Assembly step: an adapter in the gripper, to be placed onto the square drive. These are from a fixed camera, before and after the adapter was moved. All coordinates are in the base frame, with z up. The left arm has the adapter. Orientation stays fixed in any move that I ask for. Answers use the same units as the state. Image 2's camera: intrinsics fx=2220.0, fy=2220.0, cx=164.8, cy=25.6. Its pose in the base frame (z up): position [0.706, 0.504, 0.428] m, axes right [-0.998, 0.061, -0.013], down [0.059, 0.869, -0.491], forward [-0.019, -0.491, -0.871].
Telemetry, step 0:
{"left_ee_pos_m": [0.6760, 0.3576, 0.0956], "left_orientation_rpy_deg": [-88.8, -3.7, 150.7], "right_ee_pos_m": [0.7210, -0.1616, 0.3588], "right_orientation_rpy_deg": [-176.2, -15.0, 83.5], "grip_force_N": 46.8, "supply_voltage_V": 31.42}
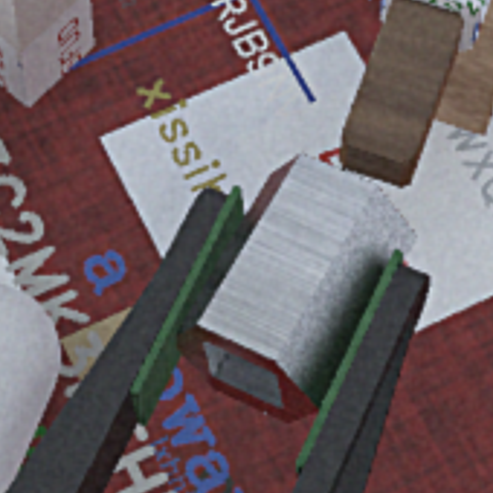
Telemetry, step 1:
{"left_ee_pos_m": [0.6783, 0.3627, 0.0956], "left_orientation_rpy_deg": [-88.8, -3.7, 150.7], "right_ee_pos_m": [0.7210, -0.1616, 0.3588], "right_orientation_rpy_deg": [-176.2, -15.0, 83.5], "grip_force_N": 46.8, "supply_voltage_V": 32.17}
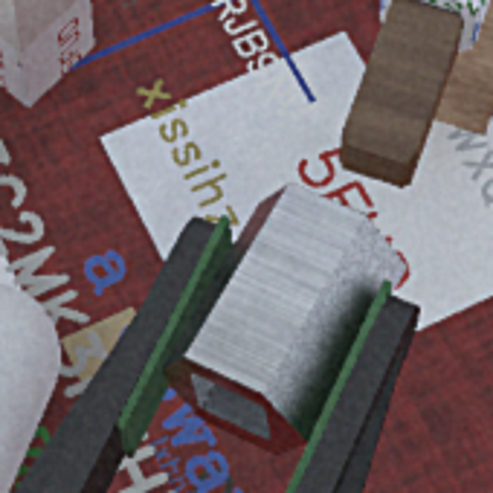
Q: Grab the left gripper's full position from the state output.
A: [0.6783, 0.3627, 0.0956]
